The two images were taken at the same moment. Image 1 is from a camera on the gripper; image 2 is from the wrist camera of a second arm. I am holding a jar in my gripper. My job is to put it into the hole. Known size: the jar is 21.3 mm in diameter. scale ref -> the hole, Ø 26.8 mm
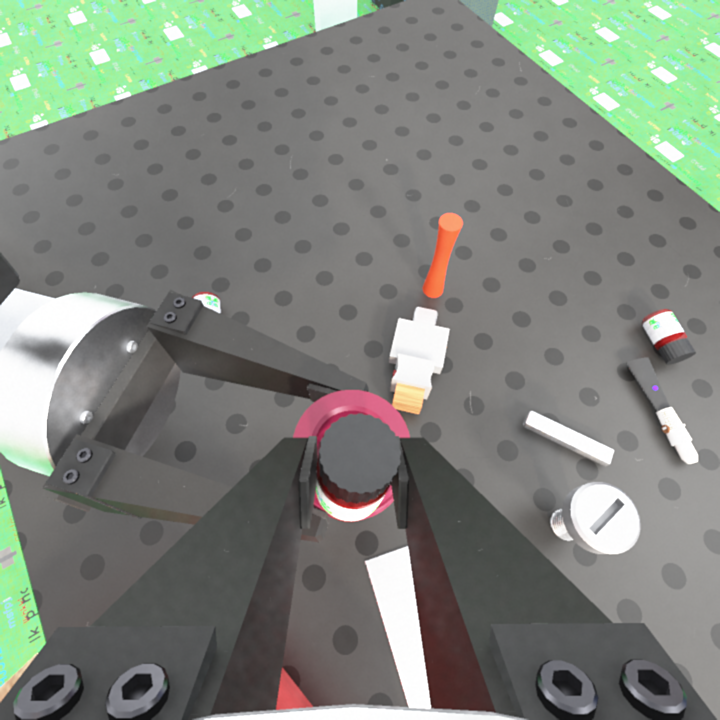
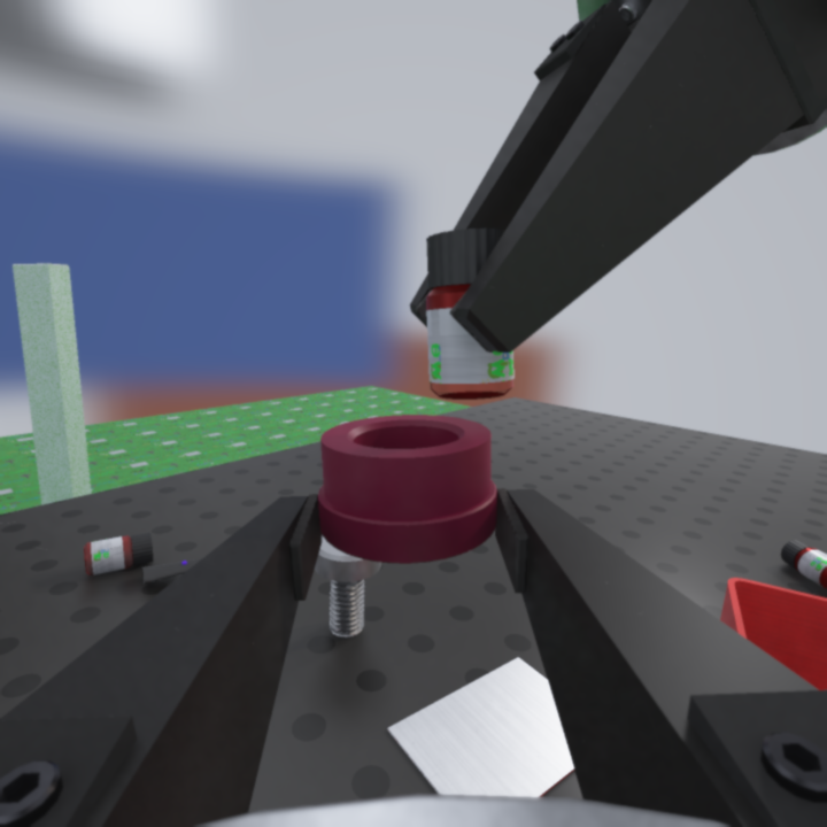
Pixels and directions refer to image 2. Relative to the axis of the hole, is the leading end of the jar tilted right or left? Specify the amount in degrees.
right, 1°
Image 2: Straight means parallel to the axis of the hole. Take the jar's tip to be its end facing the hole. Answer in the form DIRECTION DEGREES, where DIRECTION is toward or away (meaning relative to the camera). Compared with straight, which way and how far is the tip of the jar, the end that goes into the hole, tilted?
toward 3
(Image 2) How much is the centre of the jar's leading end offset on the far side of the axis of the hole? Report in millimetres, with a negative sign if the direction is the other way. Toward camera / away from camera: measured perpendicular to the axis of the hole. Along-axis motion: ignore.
+5
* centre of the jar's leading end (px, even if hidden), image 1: (348, 488)
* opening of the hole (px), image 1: (351, 443)
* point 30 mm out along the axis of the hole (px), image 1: (354, 412)
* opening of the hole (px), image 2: (406, 432)
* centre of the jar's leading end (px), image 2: (471, 395)
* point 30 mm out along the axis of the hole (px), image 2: (402, 311)
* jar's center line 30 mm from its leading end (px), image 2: (468, 275)
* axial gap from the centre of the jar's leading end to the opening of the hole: 8 mm
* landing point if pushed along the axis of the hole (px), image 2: (471, 427)
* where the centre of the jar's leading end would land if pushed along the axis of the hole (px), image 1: (348, 493)
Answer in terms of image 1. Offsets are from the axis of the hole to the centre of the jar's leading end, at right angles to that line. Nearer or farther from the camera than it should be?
nearer
